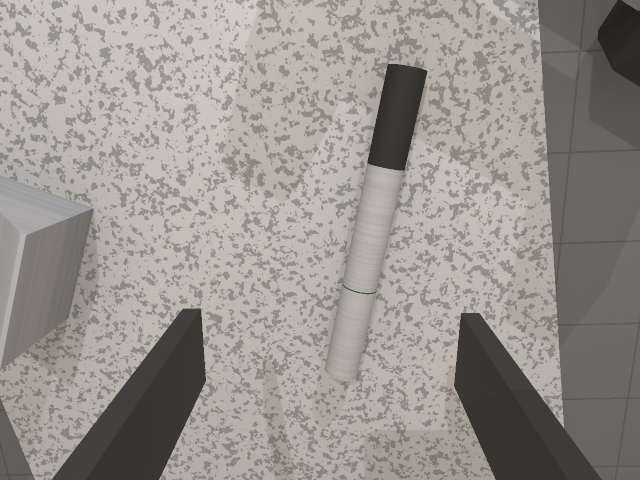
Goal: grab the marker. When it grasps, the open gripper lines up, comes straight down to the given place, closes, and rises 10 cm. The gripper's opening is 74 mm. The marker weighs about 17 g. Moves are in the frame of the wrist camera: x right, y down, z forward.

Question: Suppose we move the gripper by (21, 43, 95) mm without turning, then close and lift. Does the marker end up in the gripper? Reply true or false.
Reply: false
